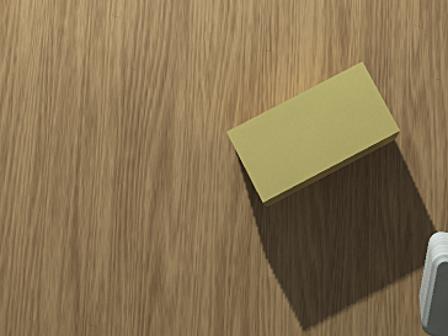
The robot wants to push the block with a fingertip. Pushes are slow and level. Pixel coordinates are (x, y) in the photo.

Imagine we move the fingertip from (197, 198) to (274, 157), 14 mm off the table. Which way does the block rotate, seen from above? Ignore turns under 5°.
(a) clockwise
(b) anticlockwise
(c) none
c
